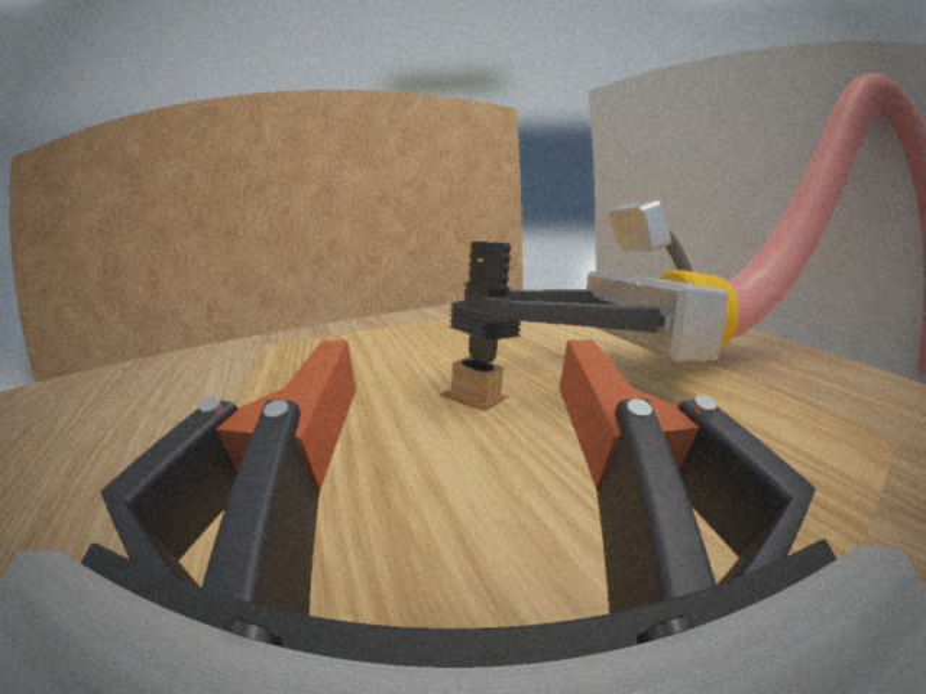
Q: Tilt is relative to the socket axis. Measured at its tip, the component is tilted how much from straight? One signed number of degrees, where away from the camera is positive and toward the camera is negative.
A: -5.6°

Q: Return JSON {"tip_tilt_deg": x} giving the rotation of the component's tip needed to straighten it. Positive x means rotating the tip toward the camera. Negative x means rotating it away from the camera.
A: {"tip_tilt_deg": -5.6}

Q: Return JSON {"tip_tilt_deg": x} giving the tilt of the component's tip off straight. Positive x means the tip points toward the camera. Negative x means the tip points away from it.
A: {"tip_tilt_deg": 5.6}

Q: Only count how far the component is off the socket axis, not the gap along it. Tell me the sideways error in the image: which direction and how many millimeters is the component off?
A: Right, 2.7 mm

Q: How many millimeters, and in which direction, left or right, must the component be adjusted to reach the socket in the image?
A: 2.7 mm, left

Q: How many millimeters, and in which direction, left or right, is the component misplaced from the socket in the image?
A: 2.7 mm, right
